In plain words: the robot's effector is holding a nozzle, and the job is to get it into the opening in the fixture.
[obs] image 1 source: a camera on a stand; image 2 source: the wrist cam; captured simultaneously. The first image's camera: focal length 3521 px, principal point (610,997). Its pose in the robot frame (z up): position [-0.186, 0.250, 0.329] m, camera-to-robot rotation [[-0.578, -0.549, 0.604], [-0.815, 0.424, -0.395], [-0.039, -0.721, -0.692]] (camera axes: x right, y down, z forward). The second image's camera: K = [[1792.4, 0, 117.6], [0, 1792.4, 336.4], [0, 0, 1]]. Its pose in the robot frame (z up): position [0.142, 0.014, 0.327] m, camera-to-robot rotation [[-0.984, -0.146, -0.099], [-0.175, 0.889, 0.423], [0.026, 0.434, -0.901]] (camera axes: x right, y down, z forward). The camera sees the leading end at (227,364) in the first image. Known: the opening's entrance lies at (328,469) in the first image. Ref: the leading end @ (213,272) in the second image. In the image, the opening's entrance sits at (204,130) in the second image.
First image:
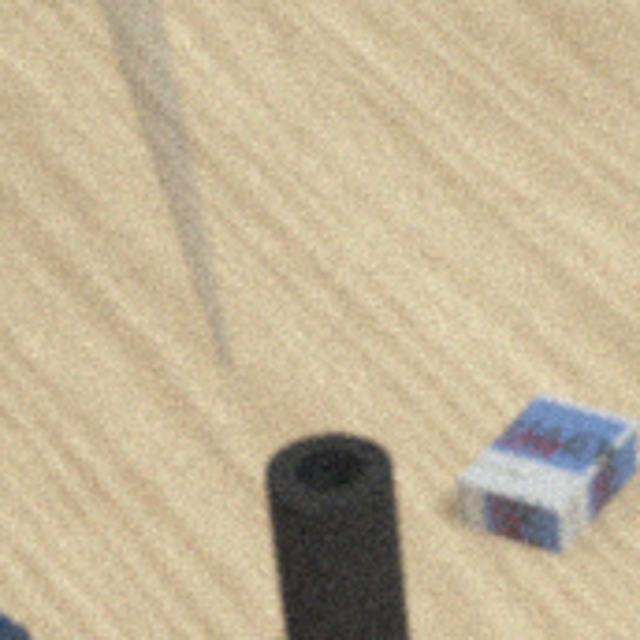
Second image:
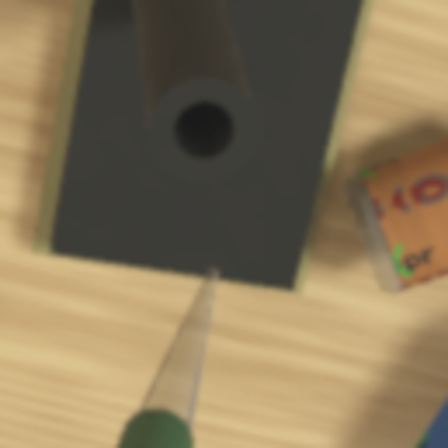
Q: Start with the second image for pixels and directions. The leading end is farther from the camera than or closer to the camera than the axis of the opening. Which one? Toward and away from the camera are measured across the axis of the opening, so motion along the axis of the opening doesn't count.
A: farther
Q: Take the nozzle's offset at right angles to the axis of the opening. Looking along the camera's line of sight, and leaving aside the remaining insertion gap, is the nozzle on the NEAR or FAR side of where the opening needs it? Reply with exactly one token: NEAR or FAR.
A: FAR
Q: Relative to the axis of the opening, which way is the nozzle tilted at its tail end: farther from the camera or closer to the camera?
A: closer
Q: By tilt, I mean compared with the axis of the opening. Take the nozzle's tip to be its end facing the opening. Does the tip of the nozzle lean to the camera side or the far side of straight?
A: It leans to the far side, by 3°.
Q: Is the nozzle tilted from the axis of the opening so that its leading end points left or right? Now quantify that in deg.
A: right, 11°
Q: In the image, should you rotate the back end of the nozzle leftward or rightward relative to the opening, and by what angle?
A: Rightward, 11°
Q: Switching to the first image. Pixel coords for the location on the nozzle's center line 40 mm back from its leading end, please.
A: (133,11)
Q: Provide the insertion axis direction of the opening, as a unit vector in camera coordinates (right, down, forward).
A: [0.04, 0.72, 0.69]
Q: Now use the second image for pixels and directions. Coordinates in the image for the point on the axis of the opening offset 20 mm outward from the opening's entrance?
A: (215,182)
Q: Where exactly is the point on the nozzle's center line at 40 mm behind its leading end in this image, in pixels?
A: (166,414)
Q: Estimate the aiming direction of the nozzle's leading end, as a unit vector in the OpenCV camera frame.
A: [0.18, -0.42, 0.89]
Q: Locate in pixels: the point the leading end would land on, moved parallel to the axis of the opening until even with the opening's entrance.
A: (202,213)
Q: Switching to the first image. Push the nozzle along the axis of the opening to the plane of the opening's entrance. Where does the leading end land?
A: (248,517)
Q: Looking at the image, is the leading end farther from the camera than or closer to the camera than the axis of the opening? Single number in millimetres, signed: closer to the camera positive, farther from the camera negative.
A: +7.5
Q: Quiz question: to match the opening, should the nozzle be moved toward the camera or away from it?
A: Away from it
